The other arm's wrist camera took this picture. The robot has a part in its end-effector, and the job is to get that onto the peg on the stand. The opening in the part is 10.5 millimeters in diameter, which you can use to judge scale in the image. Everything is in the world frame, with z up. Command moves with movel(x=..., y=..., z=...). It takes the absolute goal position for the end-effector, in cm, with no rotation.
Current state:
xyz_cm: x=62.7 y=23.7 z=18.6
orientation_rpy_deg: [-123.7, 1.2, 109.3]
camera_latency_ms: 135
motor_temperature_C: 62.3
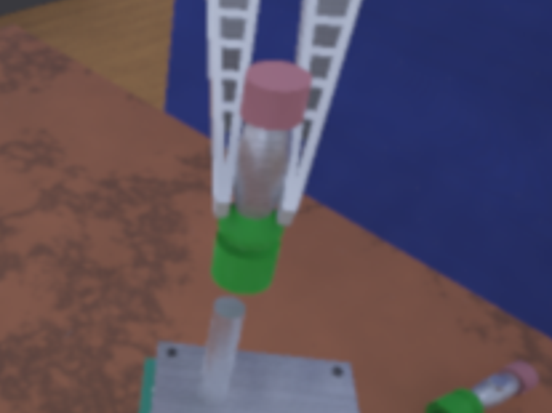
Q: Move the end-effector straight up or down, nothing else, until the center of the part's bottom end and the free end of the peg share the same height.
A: movel(x=62.7, y=23.7, z=17.3)
